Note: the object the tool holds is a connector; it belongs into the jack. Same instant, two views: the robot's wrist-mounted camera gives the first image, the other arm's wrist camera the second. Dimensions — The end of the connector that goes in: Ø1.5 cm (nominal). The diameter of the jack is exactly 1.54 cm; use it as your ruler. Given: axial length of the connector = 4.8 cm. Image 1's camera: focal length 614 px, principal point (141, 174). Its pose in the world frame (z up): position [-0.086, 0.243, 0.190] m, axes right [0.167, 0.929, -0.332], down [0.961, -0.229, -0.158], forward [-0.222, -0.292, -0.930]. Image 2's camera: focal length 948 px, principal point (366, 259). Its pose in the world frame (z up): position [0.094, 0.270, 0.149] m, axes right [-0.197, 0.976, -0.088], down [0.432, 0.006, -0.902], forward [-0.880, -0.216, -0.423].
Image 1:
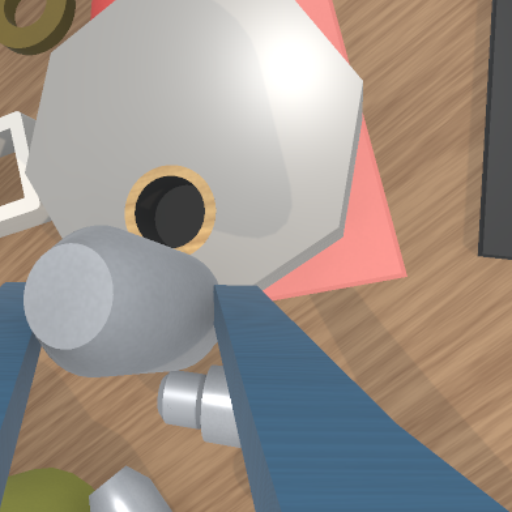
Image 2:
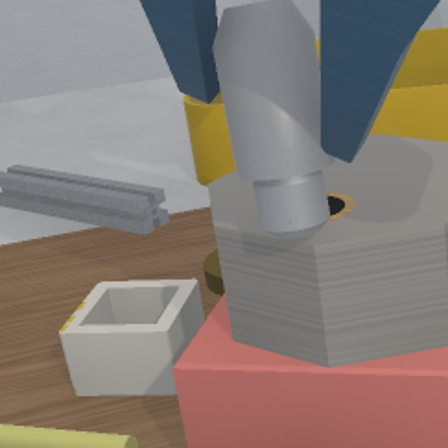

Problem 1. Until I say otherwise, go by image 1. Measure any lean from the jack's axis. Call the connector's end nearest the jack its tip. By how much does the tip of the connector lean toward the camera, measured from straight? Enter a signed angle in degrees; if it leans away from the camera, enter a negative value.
6°

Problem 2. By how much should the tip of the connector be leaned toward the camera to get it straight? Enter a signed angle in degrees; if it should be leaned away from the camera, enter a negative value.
-6°

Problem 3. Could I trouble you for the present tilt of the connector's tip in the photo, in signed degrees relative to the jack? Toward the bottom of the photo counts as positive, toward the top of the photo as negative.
+5°

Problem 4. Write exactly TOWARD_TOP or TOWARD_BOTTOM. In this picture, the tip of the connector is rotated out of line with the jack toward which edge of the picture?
TOWARD_BOTTOM

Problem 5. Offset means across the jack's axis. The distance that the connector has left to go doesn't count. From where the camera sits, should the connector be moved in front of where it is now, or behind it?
behind

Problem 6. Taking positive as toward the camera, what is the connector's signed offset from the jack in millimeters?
+8 mm

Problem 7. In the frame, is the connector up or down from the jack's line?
It's down from the line in the frame.

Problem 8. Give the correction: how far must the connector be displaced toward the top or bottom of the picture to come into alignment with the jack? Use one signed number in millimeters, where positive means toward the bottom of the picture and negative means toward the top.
-20 mm
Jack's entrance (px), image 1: (169, 211)
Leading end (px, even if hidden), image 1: (195, 313)
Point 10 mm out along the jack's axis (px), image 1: (154, 206)
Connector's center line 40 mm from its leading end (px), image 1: (95, 299)
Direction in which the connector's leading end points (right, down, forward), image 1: [0.42, 0.25, 0.87]
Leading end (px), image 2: (297, 231)
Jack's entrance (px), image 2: (312, 207)
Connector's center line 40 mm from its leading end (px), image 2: (264, 41)
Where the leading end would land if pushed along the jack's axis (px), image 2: (299, 245)
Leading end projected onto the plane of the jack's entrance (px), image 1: (199, 312)

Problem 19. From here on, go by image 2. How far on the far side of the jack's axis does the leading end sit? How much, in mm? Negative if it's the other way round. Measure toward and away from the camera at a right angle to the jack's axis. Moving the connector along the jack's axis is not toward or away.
-21

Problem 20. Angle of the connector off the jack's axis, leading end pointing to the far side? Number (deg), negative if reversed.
-8

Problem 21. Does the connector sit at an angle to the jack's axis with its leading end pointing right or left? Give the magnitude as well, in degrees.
Right, 3°

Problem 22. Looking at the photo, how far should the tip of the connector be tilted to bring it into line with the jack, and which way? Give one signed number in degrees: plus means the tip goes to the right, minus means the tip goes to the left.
-3°
